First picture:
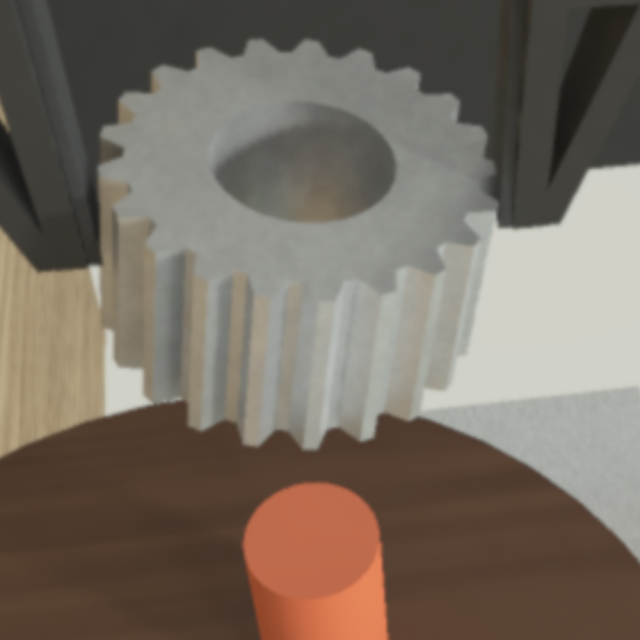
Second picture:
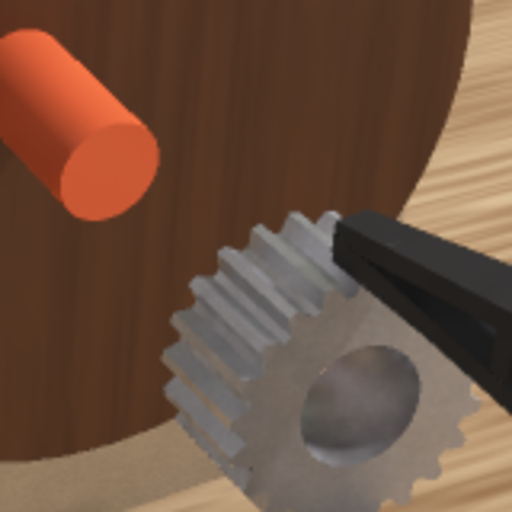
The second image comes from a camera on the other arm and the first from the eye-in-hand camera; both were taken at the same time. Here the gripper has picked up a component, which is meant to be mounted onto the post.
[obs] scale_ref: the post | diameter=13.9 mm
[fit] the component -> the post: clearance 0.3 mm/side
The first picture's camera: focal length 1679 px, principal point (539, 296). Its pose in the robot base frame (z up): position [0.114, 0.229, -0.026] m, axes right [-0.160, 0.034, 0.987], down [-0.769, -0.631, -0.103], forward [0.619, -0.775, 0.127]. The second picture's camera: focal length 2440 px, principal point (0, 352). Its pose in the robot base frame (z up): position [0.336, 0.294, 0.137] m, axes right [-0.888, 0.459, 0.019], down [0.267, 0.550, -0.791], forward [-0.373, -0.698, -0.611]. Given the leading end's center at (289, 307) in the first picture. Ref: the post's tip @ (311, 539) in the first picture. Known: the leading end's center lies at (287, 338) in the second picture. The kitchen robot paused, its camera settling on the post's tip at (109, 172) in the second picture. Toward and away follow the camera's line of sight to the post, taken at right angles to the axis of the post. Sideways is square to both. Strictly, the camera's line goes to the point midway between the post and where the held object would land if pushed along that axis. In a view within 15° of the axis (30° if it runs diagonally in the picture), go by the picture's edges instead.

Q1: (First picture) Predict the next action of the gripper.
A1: Tilt the component's tail end 9° left and 5° closer to the camera, pivoting on its leading end. Move the component 0.8 mm left and 0.8 mm farther from the camera. Then guide it straight on.
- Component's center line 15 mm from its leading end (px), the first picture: (302, 174)
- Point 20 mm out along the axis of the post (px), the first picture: (296, 429)
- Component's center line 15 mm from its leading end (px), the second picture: (353, 399)
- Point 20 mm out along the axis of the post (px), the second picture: (193, 256)
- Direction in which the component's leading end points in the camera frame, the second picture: [-0.38, -0.44, 0.81]
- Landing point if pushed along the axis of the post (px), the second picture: (115, 164)
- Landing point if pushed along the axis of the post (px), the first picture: (320, 545)

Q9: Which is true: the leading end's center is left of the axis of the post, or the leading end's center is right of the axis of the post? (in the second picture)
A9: Right

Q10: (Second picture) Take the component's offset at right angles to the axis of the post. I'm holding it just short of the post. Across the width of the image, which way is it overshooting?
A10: To the right.
